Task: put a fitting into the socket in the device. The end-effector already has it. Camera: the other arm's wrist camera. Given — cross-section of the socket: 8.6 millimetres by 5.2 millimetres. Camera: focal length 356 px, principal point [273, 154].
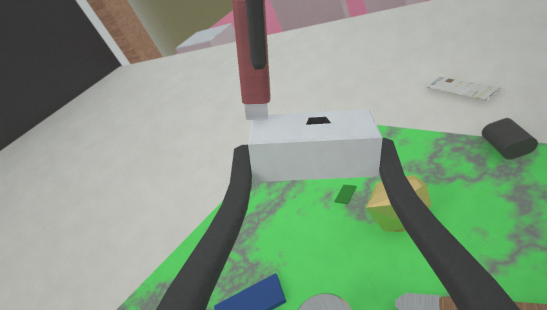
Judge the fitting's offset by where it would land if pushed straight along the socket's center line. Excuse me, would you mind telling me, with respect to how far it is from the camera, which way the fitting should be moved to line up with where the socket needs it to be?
Nearer the camera

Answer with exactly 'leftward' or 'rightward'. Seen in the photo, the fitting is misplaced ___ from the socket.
leftward

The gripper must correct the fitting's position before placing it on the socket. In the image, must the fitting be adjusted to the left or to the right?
To the right

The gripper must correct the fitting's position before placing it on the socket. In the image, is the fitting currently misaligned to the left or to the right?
To the left
